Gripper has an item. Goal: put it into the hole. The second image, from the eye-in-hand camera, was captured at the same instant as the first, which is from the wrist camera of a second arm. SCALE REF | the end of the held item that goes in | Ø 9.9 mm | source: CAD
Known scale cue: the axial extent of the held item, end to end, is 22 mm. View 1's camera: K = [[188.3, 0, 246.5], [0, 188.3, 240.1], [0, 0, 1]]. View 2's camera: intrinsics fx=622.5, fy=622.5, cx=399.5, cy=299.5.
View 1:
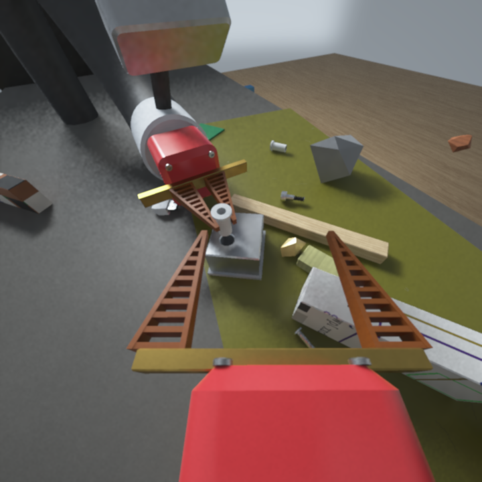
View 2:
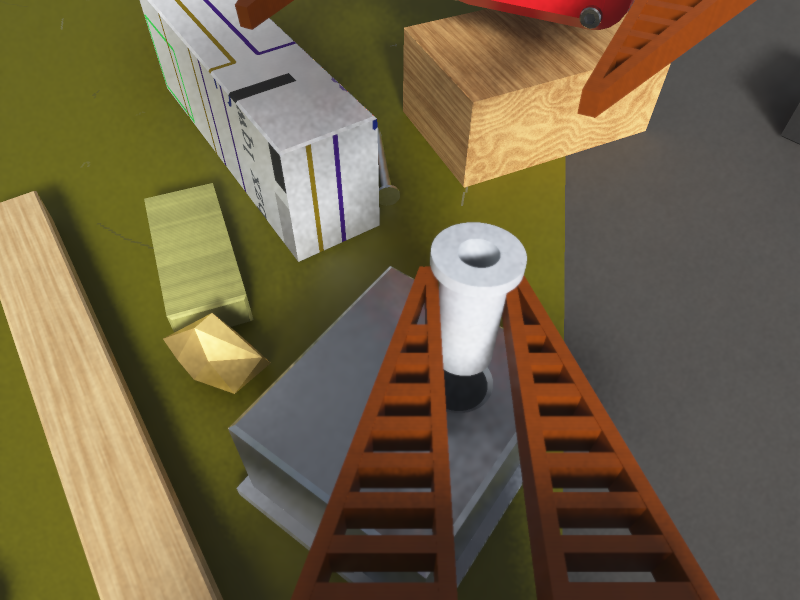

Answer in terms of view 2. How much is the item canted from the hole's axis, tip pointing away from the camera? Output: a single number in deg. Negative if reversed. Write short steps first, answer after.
Tip at (462, 351)
20 mm back along its center line: (477, 262)
If it were straight, that would be at (474, 270)
The difference has a component of 8.3 px further from the camera
At about 5.23 px/mm, that's 8.3 / 5.23 = 1.6 mm
Its upper end leans asin(1.6 / 20) = 5° that way, so its tip points nearer to the camera
Answer: -5

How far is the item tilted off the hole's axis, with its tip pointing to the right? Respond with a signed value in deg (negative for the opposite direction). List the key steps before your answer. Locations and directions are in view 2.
Tip at (462, 351)
20 mm back along its center line: (477, 262)
If it were straight, that would be at (474, 270)
The difference has a component of 1.5 px to the right
At about 7.15 px/mm, that's 1.5 / 7.15 = 0.2 mm
Its upper end leans asin(0.2 / 20) = 1° that way, so its tip points to the left
Answer: -1
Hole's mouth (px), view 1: (227, 239)
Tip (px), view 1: (225, 230)
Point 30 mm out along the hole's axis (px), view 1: (221, 211)
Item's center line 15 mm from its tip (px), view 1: (222, 217)
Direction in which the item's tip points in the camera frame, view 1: [0.02, 0.53, 0.84]
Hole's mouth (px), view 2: (457, 381)
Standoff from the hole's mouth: 9.9 mm
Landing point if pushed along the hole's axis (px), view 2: (457, 383)
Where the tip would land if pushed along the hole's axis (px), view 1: (227, 239)

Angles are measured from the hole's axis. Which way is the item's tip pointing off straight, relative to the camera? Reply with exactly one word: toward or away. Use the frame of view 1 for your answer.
away

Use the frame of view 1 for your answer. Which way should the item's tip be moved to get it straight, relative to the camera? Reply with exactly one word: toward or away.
toward

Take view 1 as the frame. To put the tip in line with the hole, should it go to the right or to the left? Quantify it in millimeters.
0.1 mm right
